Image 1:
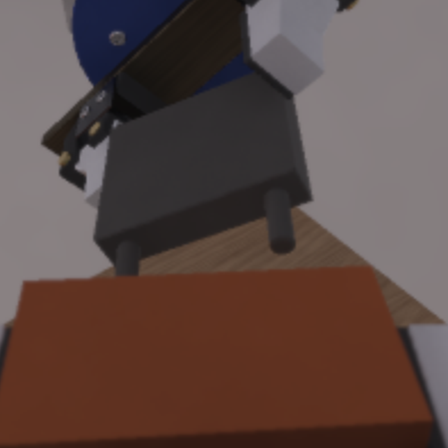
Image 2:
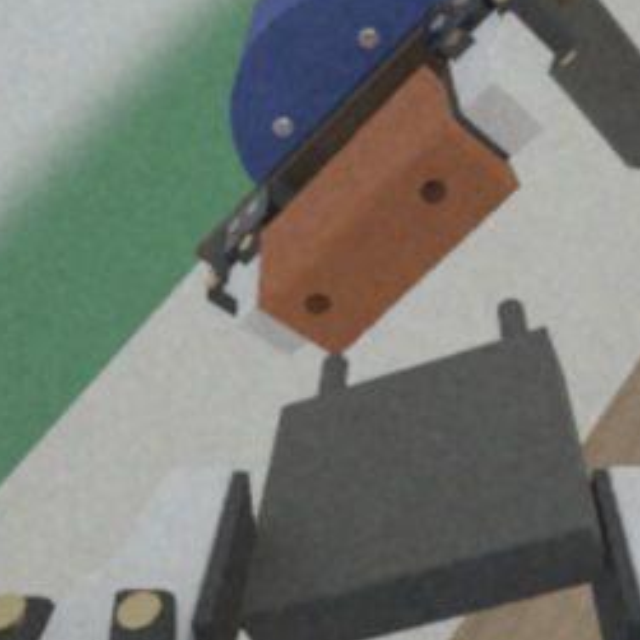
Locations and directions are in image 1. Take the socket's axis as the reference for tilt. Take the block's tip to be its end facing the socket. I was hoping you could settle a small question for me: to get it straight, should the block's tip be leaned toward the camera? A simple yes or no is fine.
Yes
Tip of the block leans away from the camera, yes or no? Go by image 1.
Yes
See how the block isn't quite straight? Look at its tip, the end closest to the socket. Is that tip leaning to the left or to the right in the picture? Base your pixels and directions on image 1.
Left
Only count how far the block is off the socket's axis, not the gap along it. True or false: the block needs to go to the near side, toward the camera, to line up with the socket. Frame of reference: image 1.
True
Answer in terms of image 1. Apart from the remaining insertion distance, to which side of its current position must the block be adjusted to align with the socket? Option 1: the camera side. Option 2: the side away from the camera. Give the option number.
1
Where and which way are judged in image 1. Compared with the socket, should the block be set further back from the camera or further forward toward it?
Further forward
